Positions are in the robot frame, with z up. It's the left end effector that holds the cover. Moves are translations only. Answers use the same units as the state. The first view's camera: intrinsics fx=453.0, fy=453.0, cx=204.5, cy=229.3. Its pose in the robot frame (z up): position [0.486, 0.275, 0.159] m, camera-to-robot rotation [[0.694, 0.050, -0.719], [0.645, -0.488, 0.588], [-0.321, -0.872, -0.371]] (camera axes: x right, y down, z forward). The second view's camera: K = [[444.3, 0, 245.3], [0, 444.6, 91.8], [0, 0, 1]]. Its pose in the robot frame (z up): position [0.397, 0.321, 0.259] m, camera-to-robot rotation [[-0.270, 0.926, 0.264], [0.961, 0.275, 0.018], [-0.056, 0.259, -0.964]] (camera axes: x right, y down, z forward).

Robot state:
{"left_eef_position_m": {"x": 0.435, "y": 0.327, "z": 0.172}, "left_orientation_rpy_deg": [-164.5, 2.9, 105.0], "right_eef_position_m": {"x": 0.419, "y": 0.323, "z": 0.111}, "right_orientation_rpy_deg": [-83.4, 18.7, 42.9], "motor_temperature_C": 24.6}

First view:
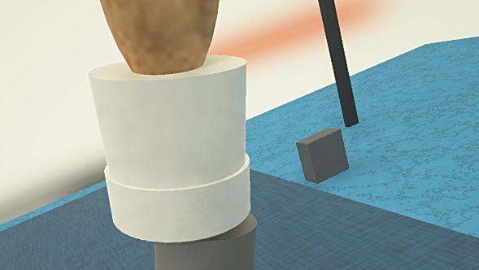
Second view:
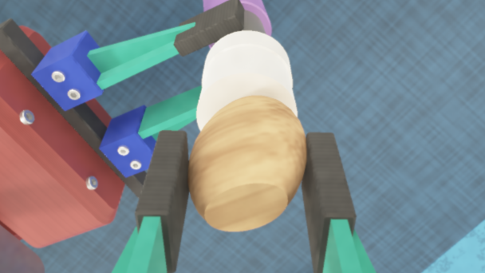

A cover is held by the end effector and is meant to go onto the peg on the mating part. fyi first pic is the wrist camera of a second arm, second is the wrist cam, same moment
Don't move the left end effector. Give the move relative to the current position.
{"x": 0.000, "y": 0.000, "z": 0.000}
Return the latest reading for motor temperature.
24.6 C
